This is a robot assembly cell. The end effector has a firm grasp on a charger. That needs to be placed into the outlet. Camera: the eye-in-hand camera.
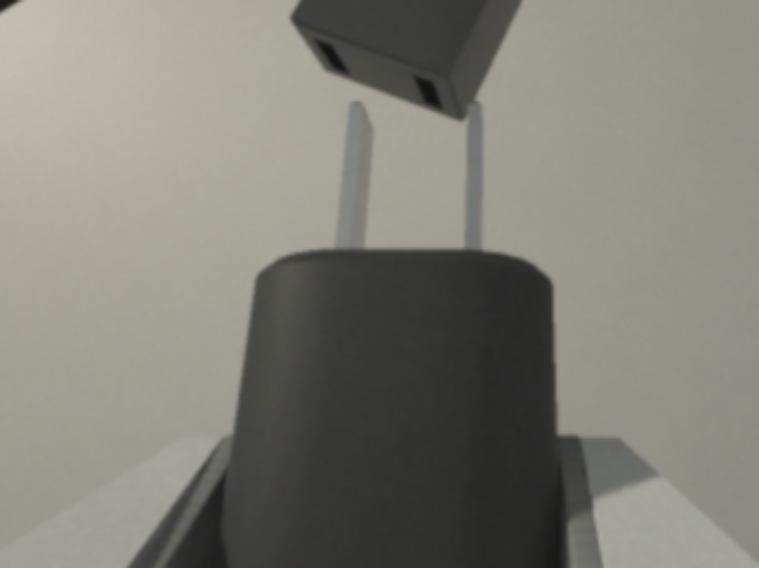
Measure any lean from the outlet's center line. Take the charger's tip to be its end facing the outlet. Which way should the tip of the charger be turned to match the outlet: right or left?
Right

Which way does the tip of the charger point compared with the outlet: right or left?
Left

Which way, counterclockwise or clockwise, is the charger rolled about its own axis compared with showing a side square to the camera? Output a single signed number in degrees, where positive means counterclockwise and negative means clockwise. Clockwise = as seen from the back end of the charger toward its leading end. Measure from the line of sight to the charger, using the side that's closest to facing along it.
8.4

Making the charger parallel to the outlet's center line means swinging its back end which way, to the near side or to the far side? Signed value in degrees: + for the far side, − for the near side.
13.2

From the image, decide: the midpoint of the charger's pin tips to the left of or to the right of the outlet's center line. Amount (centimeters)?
Right, 0.59 cm

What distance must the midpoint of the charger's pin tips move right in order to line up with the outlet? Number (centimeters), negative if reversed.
-0.59

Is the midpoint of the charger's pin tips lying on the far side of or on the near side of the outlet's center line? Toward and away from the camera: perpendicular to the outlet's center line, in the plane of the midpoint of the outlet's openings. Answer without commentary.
Near side
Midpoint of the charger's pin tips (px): (419, 114)
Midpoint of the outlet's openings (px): (379, 75)
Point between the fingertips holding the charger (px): (404, 469)
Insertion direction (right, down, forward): [0.40, -0.88, 0.25]
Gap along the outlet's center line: 0.30 cm
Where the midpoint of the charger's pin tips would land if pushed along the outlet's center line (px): (430, 91)
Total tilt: 23.9 degrees
